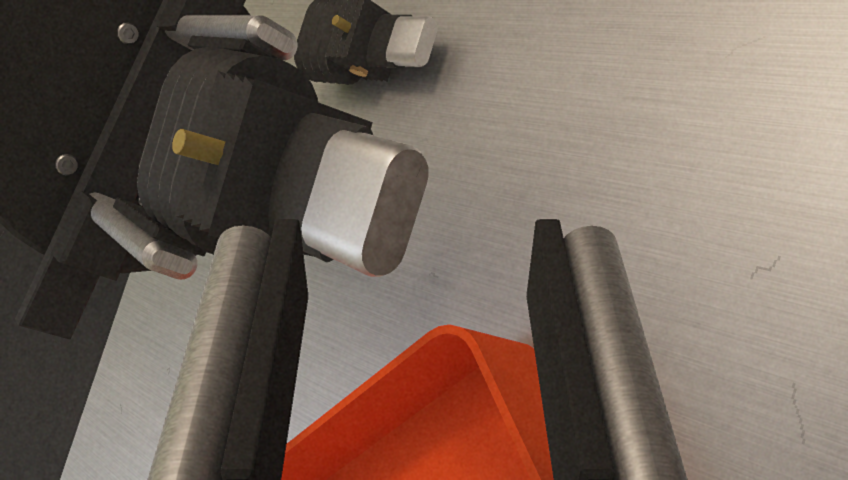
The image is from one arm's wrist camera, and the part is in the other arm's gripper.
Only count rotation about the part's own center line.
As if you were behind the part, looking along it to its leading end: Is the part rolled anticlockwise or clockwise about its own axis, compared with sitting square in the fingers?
Clockwise
